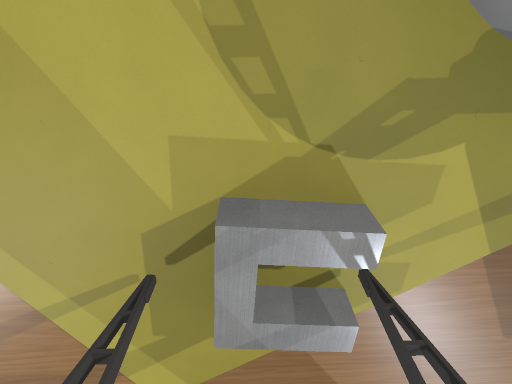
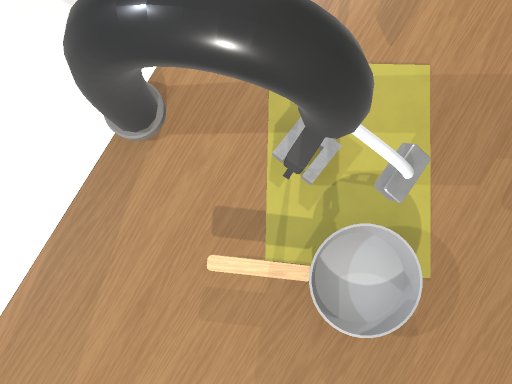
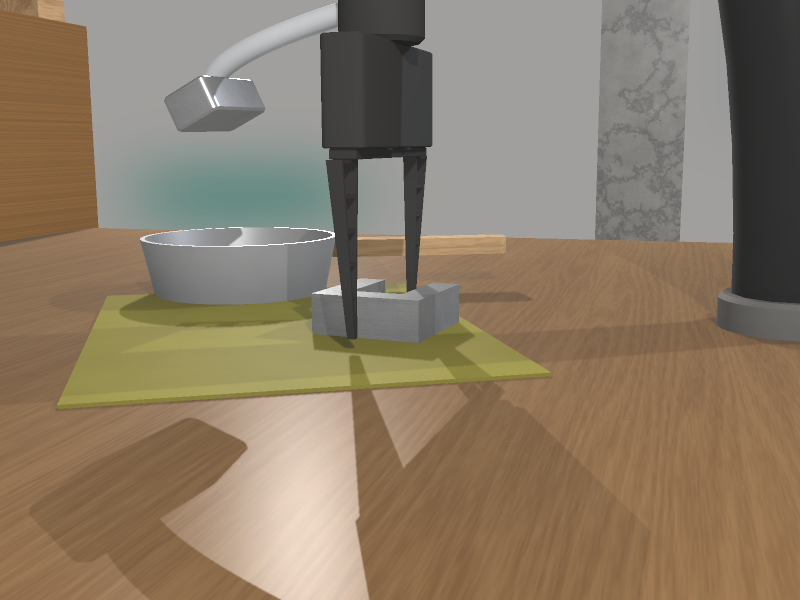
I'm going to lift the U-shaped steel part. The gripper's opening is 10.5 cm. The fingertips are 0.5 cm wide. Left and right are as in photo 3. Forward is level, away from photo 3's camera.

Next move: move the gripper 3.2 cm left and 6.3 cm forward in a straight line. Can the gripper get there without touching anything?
No.
